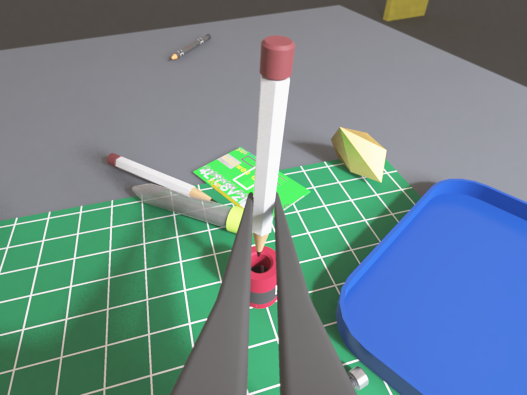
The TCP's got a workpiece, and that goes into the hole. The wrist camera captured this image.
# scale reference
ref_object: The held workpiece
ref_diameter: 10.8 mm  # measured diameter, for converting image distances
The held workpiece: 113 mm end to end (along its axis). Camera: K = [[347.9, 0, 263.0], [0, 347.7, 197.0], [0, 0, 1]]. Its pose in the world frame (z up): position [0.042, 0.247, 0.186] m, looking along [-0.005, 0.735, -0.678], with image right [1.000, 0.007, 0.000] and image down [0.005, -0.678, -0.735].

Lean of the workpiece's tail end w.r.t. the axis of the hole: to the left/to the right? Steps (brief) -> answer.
Leading end at (258,256)
50 mm back along its center line: (264,188)
If it were straight, that would be at (257,186)
The difference has a component of 7.3 px to the right
At about 2.26 px/mm, that's 7.3 / 2.26 = 3.2 mm
Its tail end leans asin(3.2 / 50) = 4° that way, so its leading end points to the left
Answer: right
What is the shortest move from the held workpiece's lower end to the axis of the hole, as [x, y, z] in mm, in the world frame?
[0.5, 0.7, 0.0]
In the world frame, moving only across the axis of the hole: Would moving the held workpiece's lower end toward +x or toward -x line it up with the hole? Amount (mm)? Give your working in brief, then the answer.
Move to the right ≈ 0.5 mm, along [1.00, 0.03, 0.00]
Move further from the camera ≈ 0.7 mm, along [-0.03, 1.00, 0.00]
x: 0.5 × 1.0 + 0.7 × -0.03 = 0.5 mm
Answer: +x, 0.5 mm
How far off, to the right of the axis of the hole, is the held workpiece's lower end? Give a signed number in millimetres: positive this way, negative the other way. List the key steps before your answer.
Leading end at (258,256), hole at (259,262)
Gap along the axis ≈ 6.3 mm
Pushed straight in, it lands at (258,263)
Its miss has a component of 0.9 px to the left
Scale that way ≈ 1.8 px/mm
Offset = 0.9 / 1.8 = 0.5 mm
Answer: -0.5
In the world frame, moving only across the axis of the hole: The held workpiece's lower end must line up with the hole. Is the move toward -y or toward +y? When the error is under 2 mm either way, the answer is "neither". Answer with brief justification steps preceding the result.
Move to the right ≈ 0.5 mm, along [1.00, 0.03, 0.00]
Move further from the camera ≈ 0.7 mm, along [-0.03, 1.00, 0.00]
y: 0.5 × 0.03 + 0.7 × 1.0 = 0.7 mm
Answer: neither
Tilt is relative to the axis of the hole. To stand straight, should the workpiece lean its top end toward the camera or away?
away
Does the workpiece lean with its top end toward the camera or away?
toward
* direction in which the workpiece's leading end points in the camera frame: [-0.07, 0.72, 0.70]
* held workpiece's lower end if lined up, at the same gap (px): (259,255)
